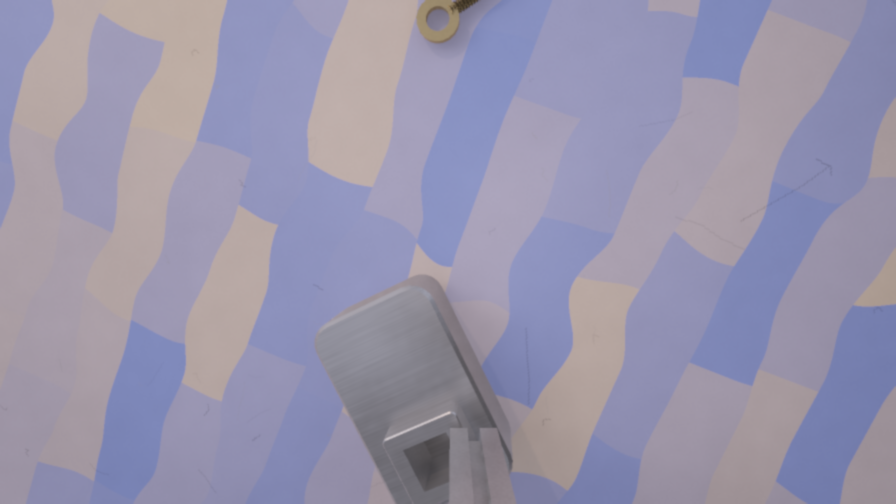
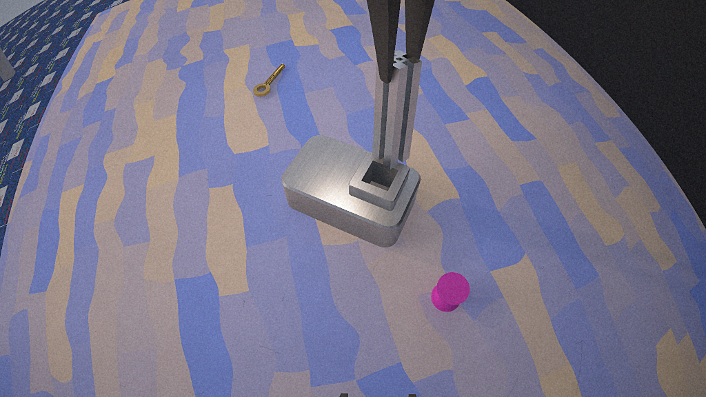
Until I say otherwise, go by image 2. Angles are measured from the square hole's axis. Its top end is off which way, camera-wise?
Away from the camera.
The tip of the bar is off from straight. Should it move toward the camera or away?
away
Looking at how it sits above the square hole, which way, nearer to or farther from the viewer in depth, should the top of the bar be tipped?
Toward the viewer
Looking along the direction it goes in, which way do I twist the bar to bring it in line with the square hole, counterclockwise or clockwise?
Twist it 25.7° counterclockwise.
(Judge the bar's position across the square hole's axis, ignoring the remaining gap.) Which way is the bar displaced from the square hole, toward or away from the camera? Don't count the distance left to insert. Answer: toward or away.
away
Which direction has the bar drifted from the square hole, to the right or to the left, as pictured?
It has drifted to the right.
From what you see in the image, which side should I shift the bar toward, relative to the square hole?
The left
